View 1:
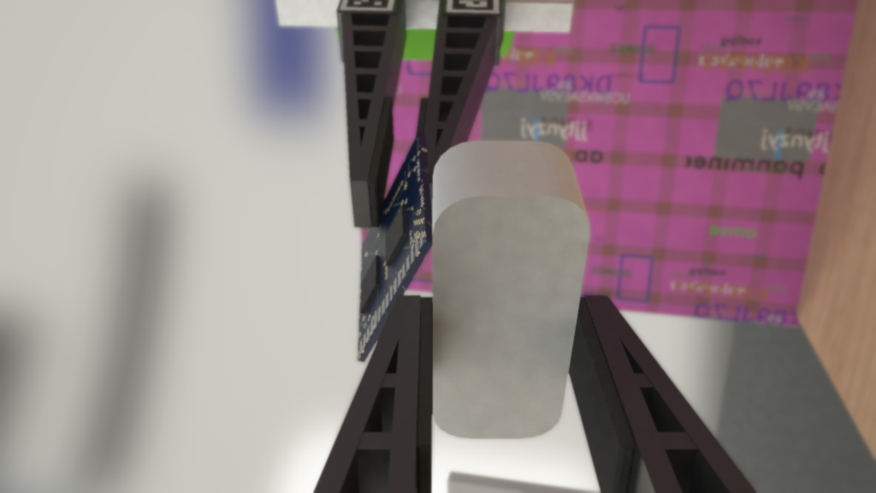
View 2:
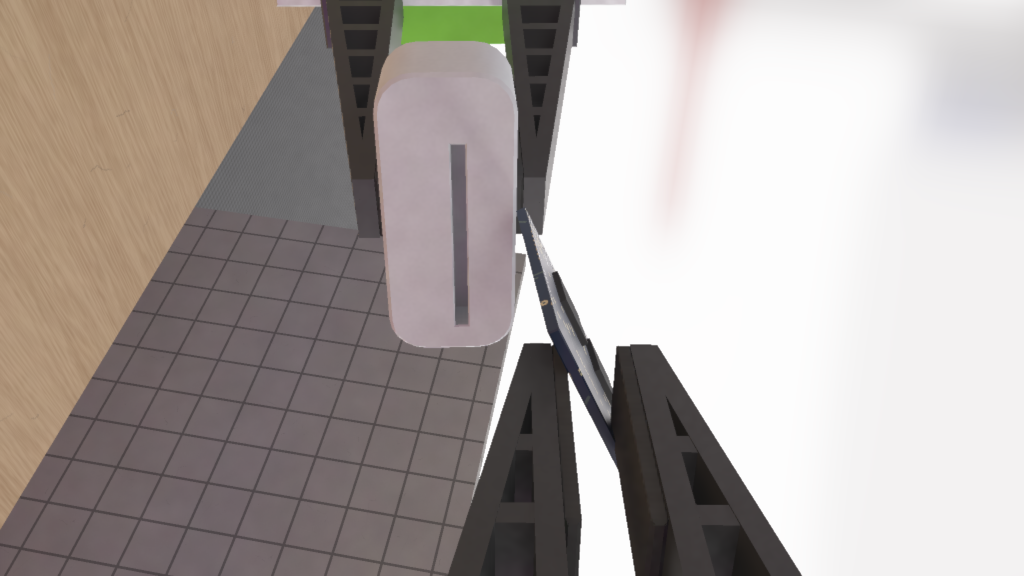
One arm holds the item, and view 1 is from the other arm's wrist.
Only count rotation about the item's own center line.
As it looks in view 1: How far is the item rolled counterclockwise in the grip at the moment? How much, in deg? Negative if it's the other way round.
-24

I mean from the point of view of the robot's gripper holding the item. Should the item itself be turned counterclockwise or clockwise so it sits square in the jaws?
clockwise

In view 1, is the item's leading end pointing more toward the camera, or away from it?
toward

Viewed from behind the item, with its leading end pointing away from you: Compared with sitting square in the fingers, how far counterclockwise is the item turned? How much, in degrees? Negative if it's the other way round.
24
